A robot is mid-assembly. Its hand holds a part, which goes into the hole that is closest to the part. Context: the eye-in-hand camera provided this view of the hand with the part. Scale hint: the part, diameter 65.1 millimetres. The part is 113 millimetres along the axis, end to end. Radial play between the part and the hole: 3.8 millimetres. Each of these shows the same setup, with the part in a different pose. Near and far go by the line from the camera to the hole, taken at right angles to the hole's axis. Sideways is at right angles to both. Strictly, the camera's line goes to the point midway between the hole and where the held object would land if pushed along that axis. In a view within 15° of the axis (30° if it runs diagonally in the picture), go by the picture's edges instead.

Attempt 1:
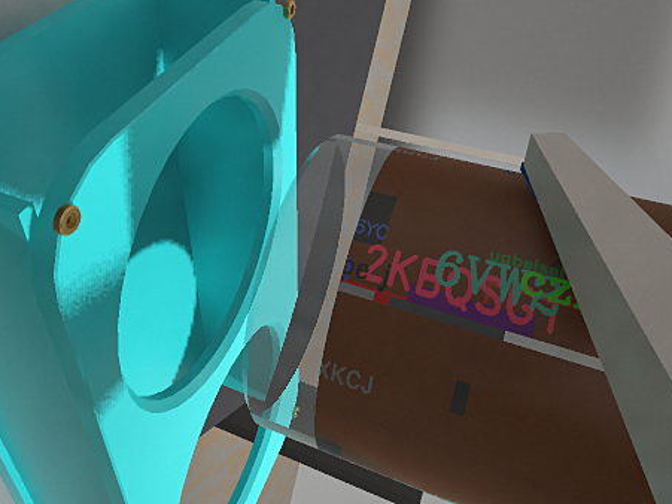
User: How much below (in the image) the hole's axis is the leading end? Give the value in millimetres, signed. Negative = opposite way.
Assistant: -0.1

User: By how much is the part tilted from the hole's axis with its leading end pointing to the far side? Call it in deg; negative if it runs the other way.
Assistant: 0
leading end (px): (302,273)
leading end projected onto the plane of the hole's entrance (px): (218,247)

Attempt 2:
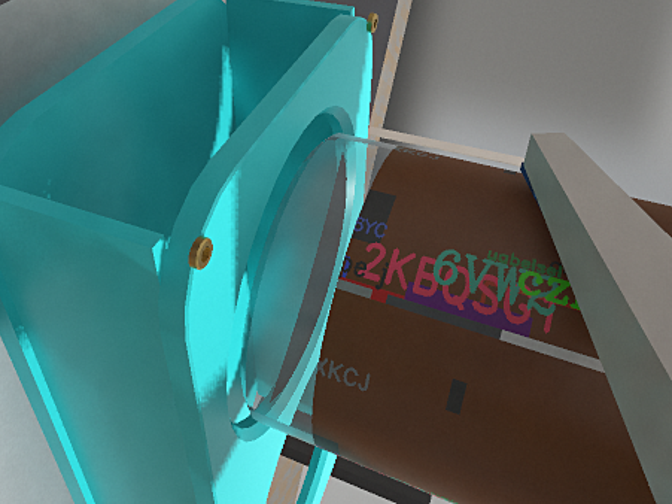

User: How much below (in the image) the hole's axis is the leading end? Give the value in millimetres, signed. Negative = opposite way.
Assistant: 0.7

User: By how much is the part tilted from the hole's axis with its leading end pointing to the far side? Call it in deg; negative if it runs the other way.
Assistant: 0
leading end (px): (302,271)
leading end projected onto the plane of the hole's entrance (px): (300,271)

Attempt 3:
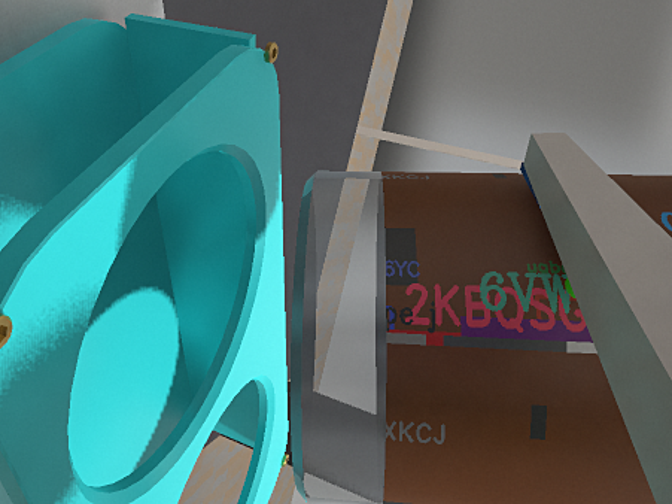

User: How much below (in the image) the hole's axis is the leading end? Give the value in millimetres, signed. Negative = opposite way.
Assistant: -6.3

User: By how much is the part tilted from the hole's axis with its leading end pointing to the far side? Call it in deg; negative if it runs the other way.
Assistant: -8
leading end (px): (306,325)
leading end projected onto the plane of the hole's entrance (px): (207,291)

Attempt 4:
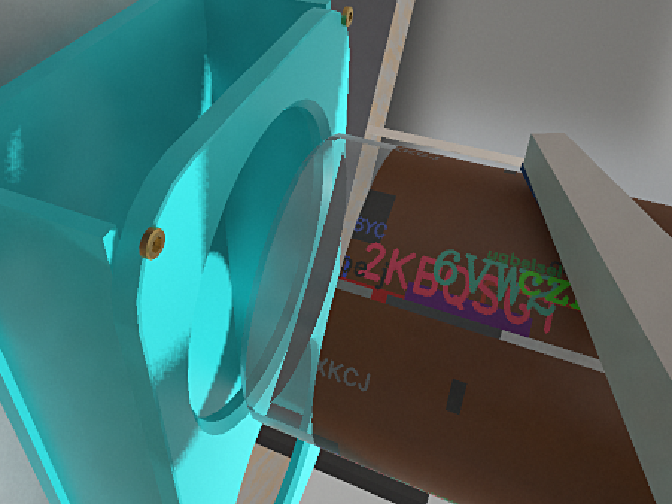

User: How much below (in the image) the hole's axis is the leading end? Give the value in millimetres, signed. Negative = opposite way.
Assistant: 0.0

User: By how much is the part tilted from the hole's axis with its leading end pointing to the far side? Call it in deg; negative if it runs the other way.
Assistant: 0
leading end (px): (302,271)
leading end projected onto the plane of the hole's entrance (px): (275,263)

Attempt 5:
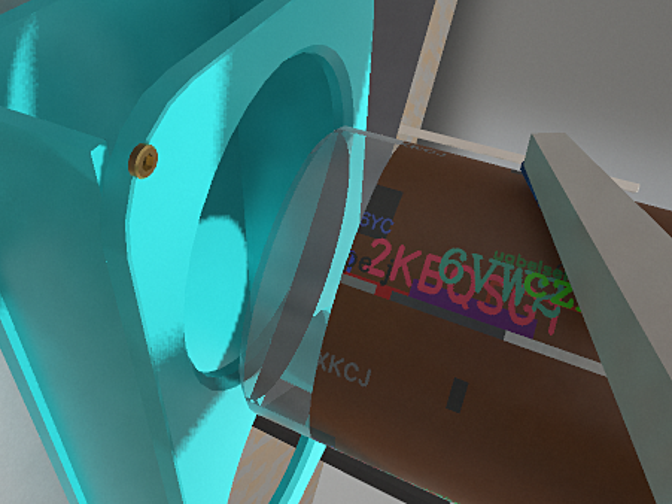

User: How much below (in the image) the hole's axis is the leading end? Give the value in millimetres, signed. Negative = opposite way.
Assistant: 8.3

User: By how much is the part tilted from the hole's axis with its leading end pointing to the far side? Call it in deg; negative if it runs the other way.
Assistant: -4
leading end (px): (302,263)
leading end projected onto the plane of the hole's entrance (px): (284,256)

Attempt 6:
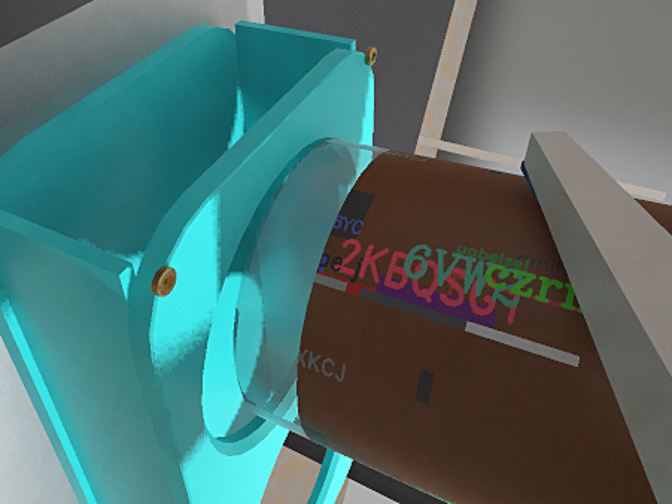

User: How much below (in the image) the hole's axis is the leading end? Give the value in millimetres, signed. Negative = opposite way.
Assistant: -5.1

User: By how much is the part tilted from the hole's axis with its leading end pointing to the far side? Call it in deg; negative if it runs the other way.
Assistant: 3
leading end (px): (305,273)
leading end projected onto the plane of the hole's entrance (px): (297,270)

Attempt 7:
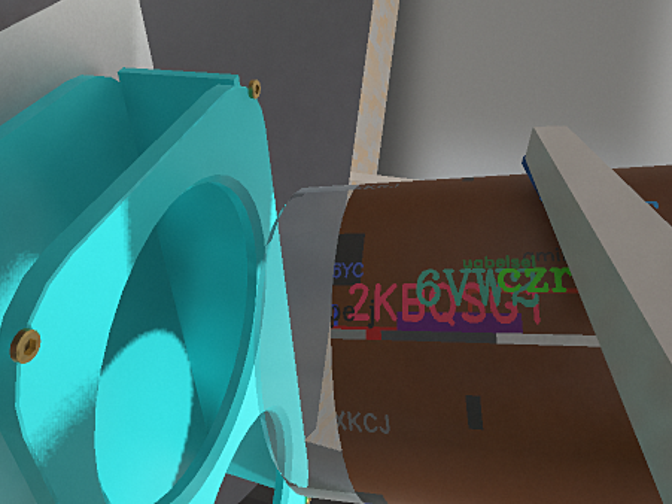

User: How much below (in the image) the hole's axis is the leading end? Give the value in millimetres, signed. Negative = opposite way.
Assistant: -7.3
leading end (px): (307,331)
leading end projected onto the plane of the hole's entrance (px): (218,312)

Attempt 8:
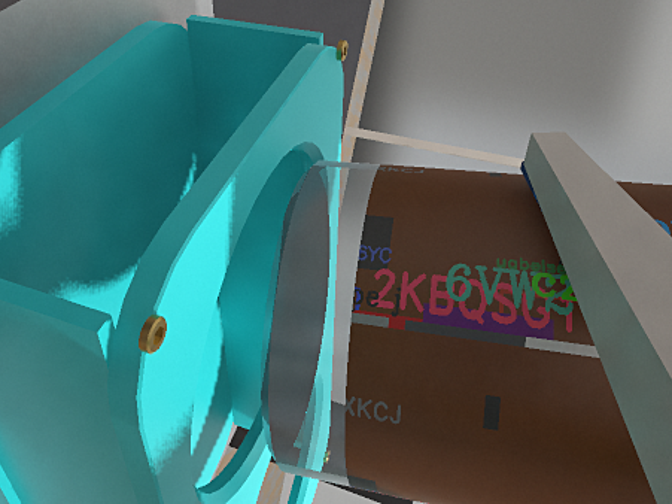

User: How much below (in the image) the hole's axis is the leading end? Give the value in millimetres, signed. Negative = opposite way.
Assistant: -3.4

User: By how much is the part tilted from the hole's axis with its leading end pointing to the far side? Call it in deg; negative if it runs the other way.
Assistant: 0
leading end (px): (302,306)
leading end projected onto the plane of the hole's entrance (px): (282,301)
